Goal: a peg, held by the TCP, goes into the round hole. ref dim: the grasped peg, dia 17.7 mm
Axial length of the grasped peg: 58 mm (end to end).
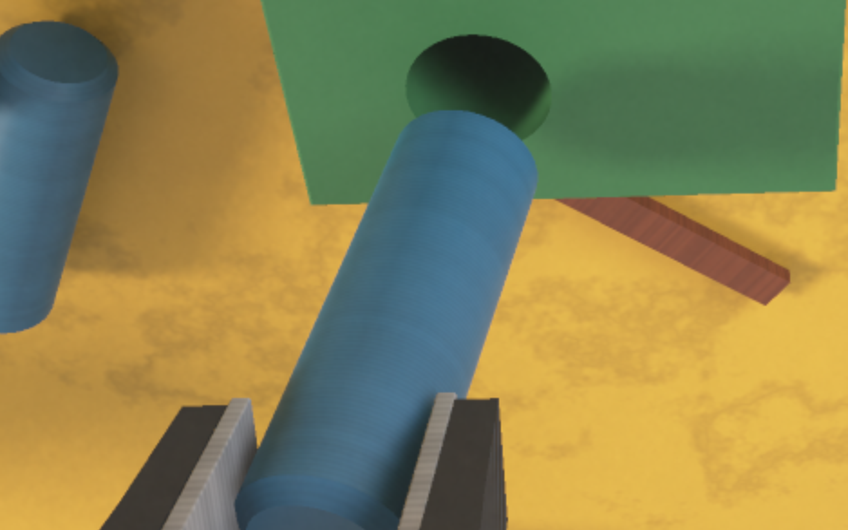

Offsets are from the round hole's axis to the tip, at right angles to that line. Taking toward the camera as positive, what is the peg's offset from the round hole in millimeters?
-3.9 mm

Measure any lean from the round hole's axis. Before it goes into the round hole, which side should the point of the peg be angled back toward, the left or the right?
It should be angled back toward the left.

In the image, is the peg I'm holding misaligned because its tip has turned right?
Yes

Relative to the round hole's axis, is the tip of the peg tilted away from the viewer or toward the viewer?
Toward
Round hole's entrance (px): [479, 93]
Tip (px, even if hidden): [470, 156]
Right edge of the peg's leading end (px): [524, 169]
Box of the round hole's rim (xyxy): [405, 34, 551, 149]
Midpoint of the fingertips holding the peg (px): [351, 454]
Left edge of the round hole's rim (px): [405, 83]
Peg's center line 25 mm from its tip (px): [413, 302]
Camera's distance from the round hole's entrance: 19.8 cm
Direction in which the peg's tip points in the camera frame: [0.14, -0.66, 0.74]
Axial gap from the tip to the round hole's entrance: 7.5 mm
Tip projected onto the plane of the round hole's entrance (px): [475, 117]
